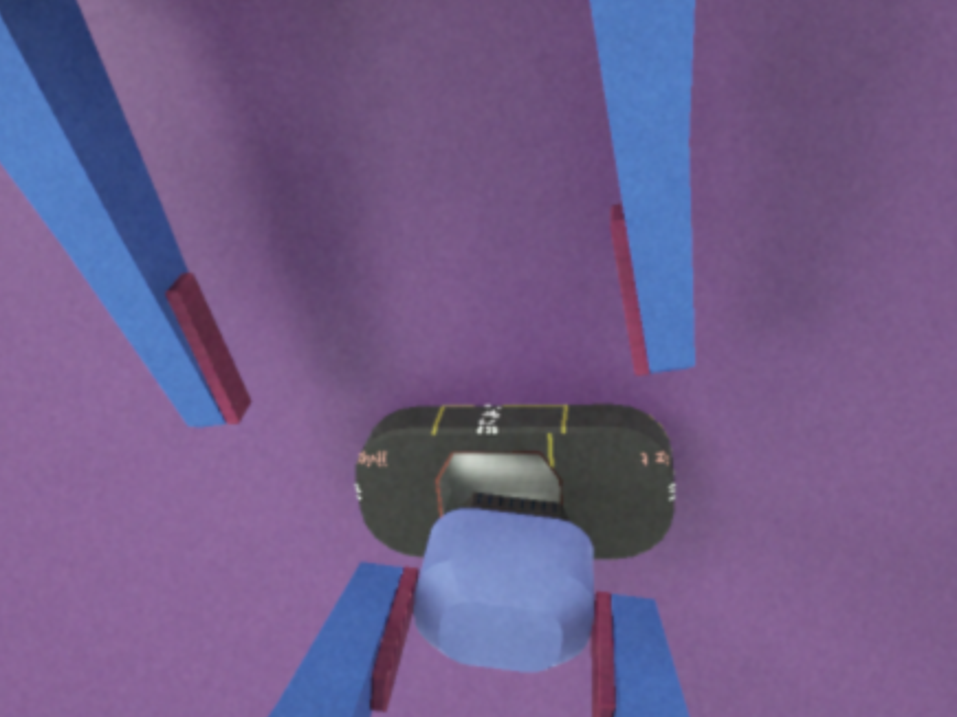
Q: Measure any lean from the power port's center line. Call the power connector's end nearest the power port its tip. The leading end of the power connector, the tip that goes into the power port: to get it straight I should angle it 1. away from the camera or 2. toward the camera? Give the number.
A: 2
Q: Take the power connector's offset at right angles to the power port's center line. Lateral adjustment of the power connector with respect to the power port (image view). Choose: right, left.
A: Left
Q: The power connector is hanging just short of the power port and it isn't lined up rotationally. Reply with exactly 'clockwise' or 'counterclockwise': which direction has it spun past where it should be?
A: clockwise
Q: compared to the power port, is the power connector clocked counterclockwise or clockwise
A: clockwise
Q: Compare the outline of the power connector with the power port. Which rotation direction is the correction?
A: Counterclockwise
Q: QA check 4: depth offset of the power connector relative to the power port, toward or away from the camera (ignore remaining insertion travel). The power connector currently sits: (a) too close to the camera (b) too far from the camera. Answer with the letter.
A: b
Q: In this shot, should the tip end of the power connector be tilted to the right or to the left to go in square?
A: It should be tilted to the right.
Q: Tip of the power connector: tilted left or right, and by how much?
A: Left by 2°
